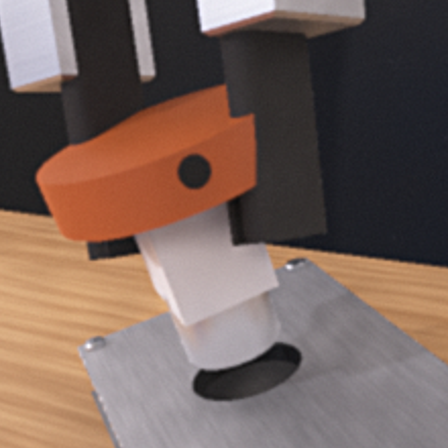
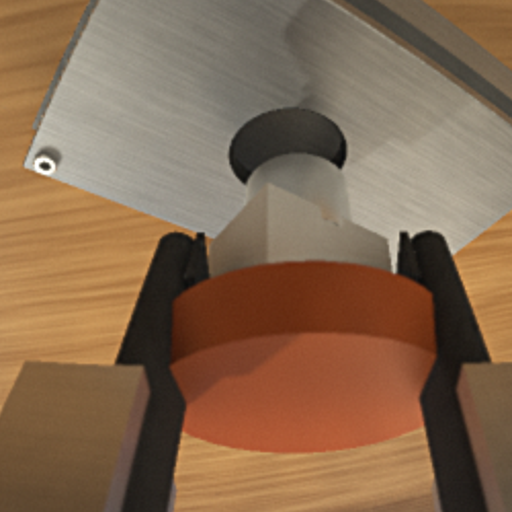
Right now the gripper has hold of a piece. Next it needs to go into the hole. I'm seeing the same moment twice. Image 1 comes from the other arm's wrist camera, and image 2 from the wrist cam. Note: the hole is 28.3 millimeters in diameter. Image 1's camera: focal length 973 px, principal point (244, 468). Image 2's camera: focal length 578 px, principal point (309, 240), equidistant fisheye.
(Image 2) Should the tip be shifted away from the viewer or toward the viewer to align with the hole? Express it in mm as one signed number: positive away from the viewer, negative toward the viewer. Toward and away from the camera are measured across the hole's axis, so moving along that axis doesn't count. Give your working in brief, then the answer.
Image 2: tip at (296, 188), hole at (288, 155)
Image 1: tip at (235, 345), hole at (246, 370)
Let g be the gap along the axis, d the offset away from image 2's camera, and s the offset to the right in image 2
s ≈ 1.3 mm
In image 2 it looks 8.2 mm out along the axis: 0.67 g + 0.74 d = 8.2
In image 1 it looks 7.0 mm out along the axis: 0.9 g - 0.34 d - 0.29 s = 7.0
Solving: g = 9.2 mm, d = 2.7 mm
Answer: -2.7
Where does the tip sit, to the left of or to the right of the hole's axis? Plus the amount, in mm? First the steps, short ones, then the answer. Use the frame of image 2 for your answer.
Tip at (296, 188), hole at (288, 155)
Gap along the axis ≈ 9.2 mm
Pushed straight in, it lands at (293, 162)
Its miss has a component of 5.0 px to the right
Scale that way ≈ 3.96 px/mm
Offset = 5.0 / 3.96 = 1.3 mm
Answer: 1.3 mm right
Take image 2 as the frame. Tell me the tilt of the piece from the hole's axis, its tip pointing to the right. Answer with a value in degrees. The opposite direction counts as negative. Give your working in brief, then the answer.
Tip at (296, 188)
50 mm back along its center line: (304, 378)
If it were straight, that would be at (317, 376)
The difference has a component of 13.4 px to the left
At about 5.2 px/mm, that's 13.4 / 5.2 = 2.6 mm
Its rear end leans asin(2.6 / 50) = 3° that way, so its tip points to the right
Answer: +3
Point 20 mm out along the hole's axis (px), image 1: (225, 301)
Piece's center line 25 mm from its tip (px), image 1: (202, 255)
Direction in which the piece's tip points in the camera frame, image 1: [0.32, 0.80, 0.51]
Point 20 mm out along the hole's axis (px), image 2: (294, 214)
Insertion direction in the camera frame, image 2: [-0.09, -0.77, 0.63]
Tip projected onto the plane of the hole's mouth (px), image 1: (245, 376)
